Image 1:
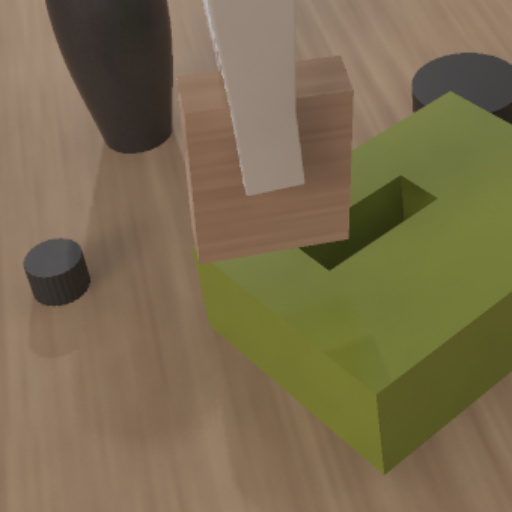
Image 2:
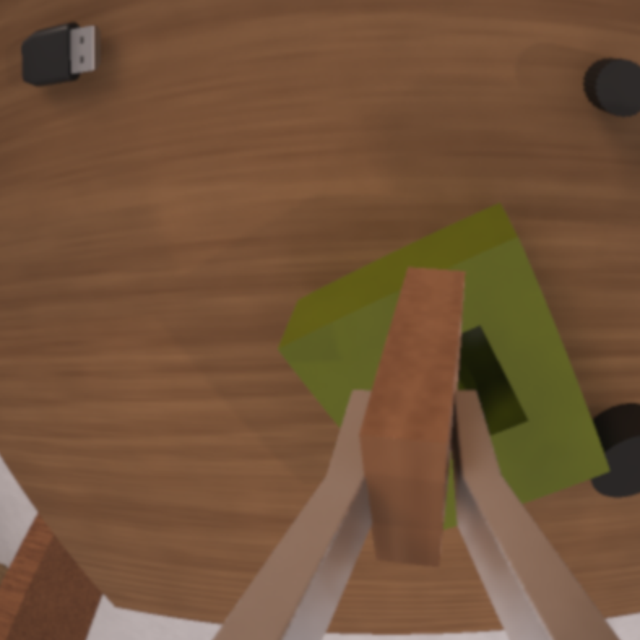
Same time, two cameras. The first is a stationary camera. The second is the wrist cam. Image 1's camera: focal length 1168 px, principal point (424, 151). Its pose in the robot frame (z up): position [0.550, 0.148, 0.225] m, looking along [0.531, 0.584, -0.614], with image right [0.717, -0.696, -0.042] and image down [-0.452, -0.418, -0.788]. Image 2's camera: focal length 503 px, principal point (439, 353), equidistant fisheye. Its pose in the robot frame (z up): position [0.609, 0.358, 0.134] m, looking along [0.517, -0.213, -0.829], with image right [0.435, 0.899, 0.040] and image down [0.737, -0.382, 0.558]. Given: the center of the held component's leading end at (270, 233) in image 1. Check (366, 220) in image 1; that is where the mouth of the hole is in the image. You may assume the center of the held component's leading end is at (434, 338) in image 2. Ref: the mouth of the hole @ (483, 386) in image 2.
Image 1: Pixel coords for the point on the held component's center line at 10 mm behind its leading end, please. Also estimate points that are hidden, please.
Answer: (269, 205)
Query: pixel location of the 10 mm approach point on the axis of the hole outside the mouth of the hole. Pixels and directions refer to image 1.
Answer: (364, 192)
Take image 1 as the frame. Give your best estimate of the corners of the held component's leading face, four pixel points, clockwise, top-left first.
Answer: (191, 227), (337, 203), (348, 239), (199, 264)
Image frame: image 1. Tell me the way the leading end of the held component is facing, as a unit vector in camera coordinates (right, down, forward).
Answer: [-0.07, 0.72, 0.69]
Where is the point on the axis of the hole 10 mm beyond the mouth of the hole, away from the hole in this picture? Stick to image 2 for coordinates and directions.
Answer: (487, 408)
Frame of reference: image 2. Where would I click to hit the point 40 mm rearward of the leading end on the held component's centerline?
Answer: (411, 474)
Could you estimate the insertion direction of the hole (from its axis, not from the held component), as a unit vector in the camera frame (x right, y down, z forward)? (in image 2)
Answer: [-0.04, -0.56, 0.83]
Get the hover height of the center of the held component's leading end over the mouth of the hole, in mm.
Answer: 17 mm
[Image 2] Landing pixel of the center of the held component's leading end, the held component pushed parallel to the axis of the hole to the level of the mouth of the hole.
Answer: (432, 304)
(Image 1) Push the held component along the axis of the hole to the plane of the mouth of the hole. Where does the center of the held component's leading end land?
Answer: (278, 282)
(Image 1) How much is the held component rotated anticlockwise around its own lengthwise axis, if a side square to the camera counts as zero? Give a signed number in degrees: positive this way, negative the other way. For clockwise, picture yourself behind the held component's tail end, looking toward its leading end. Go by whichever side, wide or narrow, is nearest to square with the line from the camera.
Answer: 9.5
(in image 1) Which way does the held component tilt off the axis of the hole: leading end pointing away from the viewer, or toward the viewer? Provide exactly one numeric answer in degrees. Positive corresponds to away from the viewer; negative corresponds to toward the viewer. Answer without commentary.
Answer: 6.8
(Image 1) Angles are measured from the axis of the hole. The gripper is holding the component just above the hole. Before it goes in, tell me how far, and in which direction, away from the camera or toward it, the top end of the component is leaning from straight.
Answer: 6.8 degrees, toward the camera
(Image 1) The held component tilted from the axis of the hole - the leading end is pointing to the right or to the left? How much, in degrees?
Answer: Left, 5.3°
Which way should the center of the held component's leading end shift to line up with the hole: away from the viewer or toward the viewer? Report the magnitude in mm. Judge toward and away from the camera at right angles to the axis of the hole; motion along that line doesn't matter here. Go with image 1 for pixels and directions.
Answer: Away, 19 mm
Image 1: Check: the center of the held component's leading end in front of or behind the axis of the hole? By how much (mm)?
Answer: In front, 19 mm
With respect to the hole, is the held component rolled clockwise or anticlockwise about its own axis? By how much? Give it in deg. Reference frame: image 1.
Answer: Clockwise, 27.7°
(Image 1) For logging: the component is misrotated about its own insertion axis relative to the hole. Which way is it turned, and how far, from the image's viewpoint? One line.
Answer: clockwise 27.7 degrees
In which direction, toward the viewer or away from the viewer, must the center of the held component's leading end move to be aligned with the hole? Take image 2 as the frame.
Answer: Away
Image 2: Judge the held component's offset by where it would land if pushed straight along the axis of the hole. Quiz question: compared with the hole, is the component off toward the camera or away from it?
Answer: Toward it
